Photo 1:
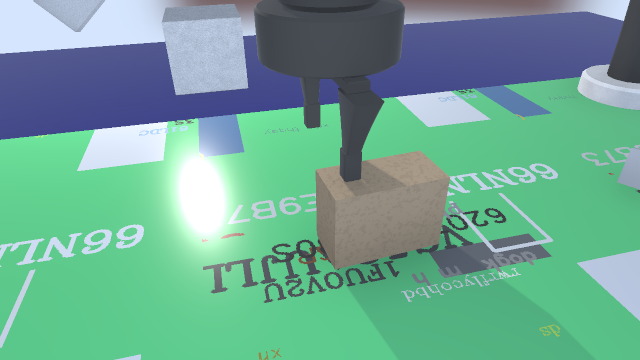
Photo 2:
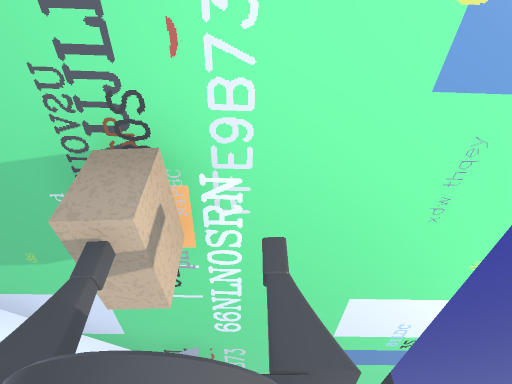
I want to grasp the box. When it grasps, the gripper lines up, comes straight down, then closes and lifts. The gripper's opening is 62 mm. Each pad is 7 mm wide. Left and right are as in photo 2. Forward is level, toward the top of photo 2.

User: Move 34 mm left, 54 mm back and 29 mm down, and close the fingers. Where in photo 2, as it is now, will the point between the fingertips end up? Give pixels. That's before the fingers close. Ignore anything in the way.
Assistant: (149, 264)

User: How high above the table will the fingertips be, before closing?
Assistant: 21 mm

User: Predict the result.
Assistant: It's held firmly, and lifts cleanly.

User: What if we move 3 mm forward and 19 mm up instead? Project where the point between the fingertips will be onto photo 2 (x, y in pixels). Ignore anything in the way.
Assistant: (178, 283)

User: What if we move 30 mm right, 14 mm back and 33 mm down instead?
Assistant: (258, 211)

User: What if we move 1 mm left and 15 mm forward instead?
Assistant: (180, 221)

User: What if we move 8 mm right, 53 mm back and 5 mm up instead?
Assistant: (216, 318)

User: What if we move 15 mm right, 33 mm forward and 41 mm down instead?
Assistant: (224, 124)

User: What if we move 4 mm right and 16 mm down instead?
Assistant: (200, 218)

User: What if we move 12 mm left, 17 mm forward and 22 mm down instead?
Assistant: (162, 181)
